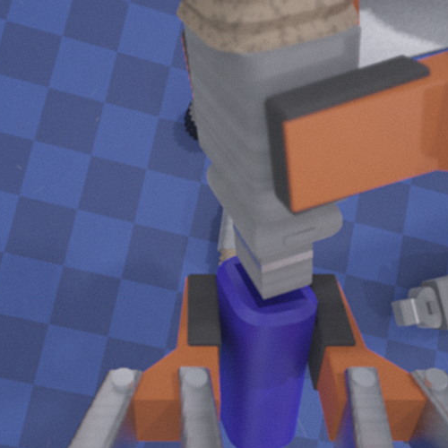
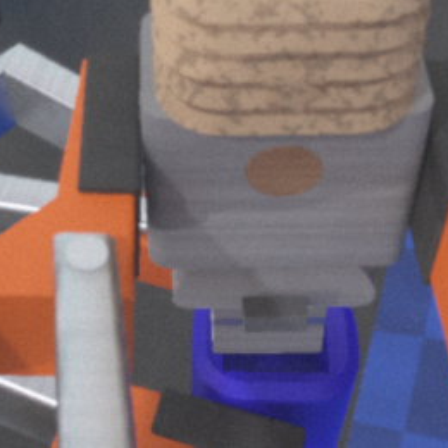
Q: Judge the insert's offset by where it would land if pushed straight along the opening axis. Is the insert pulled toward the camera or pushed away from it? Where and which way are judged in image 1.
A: pulled
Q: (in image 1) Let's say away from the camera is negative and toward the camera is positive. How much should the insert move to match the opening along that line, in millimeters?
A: -1.8 mm
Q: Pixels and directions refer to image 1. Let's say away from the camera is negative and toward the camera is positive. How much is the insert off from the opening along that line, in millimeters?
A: +1.8 mm
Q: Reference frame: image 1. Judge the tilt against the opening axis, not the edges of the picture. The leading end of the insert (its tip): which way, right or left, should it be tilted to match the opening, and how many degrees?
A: Left, 6.0°
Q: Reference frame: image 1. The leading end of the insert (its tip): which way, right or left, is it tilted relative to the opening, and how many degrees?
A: Right, 6.0°
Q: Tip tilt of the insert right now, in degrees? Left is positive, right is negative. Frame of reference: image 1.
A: -6.0°
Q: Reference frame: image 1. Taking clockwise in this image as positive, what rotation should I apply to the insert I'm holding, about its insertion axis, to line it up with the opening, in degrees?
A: +1.5°
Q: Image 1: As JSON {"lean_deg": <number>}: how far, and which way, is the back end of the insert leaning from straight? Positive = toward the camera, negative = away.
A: {"lean_deg": 3.9}
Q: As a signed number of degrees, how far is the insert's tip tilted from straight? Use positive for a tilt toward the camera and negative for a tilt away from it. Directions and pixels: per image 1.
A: -3.9°
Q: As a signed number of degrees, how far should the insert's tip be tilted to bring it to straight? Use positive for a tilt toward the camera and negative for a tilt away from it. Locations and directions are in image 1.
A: +3.9°
